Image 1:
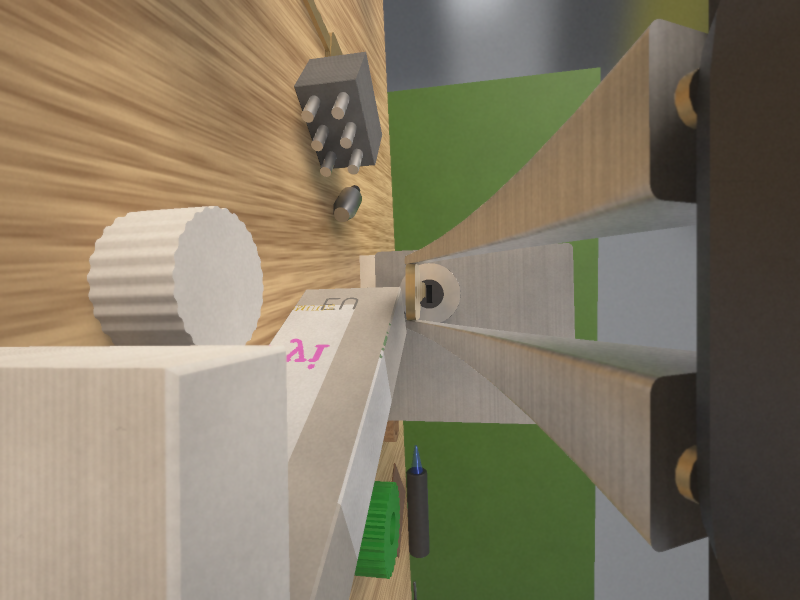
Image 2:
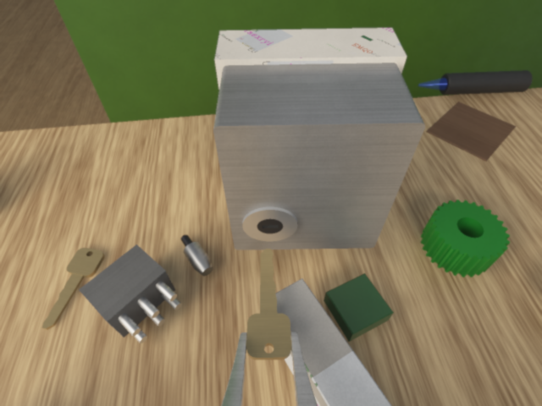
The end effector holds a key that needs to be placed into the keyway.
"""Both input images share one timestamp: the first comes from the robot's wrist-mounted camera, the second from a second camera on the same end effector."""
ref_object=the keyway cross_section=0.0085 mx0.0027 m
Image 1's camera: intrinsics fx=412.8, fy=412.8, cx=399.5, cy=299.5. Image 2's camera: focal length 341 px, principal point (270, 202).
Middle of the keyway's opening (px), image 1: (429, 294)
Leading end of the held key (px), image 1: (423, 292)
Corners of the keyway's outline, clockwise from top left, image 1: (426, 285), (431, 284), (432, 302), (426, 303)
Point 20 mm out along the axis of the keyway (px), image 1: (424, 294)
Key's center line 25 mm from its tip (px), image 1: (418, 292)
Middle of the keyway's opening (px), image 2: (270, 226)
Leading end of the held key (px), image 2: (268, 249)
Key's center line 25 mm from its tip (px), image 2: (268, 295)
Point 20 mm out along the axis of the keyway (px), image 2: (270, 260)
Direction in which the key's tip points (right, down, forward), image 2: [-0.01, -0.75, 0.66]
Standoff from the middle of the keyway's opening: 13.4 mm
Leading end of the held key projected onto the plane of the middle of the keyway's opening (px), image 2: (268, 227)
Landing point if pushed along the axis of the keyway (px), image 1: (426, 292)

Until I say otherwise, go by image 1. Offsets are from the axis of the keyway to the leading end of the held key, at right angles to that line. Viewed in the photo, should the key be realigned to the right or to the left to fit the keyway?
Right

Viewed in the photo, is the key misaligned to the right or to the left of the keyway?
Left

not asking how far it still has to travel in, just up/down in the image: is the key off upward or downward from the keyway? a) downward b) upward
b

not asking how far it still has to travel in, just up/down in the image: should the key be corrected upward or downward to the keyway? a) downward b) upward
a

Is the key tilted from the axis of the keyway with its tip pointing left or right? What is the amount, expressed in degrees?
Left, 2°

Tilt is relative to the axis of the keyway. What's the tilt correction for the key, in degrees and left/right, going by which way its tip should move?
2° right

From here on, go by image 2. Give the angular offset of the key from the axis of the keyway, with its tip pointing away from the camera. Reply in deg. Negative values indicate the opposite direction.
2

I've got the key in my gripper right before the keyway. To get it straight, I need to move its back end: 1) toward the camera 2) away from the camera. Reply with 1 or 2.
2

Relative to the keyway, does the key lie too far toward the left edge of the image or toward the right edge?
It lies too far toward the left edge.

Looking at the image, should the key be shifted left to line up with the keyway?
No
